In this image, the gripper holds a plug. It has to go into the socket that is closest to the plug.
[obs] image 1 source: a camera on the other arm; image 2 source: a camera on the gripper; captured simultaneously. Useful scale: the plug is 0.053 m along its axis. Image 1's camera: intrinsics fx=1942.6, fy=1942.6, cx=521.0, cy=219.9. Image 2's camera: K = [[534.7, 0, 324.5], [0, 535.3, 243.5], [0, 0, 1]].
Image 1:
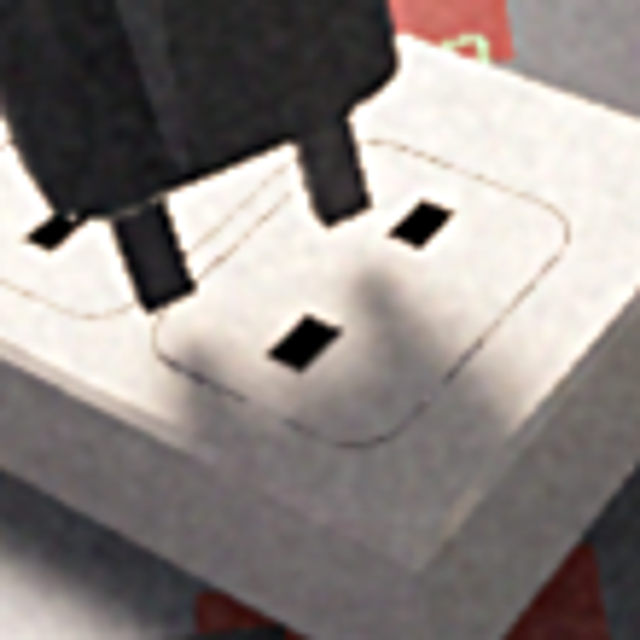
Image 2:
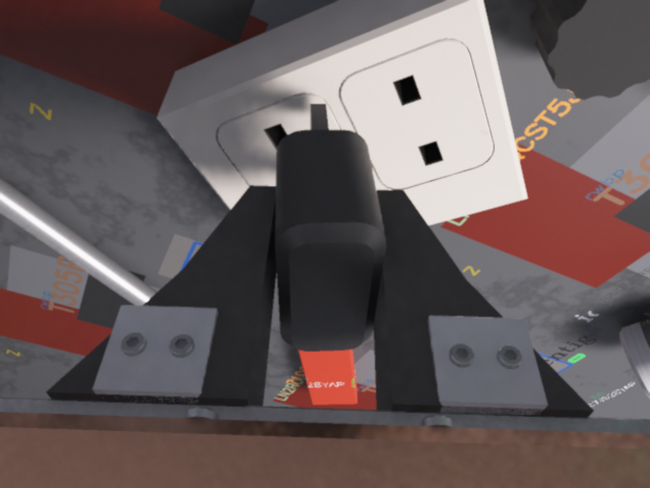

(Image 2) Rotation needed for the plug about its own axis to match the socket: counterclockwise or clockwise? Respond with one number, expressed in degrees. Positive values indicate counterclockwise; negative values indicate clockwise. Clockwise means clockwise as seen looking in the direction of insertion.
25
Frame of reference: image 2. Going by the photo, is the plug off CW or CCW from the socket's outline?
It's off 25° CW.
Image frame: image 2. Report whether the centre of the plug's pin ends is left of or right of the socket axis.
right
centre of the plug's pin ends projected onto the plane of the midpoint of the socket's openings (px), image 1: (262, 284)
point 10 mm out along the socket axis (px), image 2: (293, 188)
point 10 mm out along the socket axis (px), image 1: (353, 216)
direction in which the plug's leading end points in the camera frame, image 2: [-0.06, -0.72, 0.70]
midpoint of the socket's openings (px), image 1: (364, 281)
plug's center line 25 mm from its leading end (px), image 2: (322, 210)
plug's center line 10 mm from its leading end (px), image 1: (235, 187)
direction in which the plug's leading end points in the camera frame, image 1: [0.14, 0.76, 0.63]
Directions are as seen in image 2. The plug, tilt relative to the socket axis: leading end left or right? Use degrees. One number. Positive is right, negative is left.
-5
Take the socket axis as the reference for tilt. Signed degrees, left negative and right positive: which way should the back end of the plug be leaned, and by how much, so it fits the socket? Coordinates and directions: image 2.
-5°
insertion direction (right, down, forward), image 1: [0.07, 0.73, 0.68]
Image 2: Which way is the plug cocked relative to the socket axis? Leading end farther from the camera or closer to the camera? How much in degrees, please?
3° farther
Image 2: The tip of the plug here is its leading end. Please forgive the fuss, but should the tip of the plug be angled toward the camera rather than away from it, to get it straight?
Yes
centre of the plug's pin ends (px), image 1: (256, 256)
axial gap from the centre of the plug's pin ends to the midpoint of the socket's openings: 4.4 mm
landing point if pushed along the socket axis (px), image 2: (317, 138)
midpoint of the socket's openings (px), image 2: (296, 165)
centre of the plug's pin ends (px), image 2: (317, 148)
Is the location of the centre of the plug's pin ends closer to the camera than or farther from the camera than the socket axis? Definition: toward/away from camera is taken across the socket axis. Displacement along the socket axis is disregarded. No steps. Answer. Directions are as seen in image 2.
closer
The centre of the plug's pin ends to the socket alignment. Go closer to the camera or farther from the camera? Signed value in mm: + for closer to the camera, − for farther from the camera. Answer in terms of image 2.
-10.1
